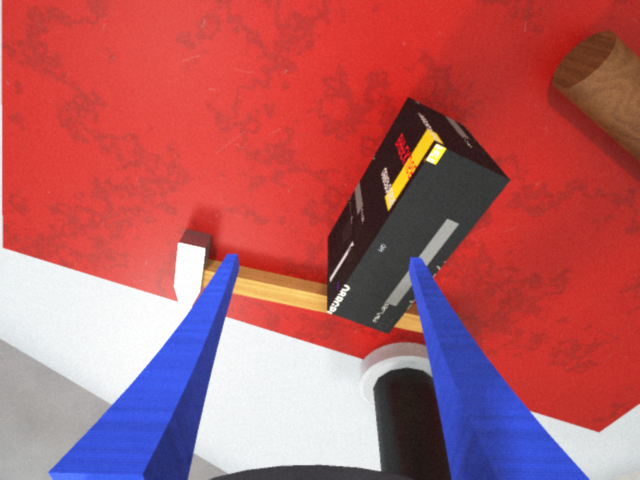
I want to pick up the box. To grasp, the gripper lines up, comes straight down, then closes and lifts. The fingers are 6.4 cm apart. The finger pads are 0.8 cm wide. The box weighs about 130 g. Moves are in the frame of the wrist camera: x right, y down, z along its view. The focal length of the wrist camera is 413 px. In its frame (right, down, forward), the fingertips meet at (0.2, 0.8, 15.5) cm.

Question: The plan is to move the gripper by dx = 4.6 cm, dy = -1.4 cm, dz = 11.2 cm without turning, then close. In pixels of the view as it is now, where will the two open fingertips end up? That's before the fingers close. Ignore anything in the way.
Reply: (344, 229) and (444, 231)

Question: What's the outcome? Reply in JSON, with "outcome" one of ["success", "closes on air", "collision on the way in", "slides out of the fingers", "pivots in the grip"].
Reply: {"outcome": "success"}
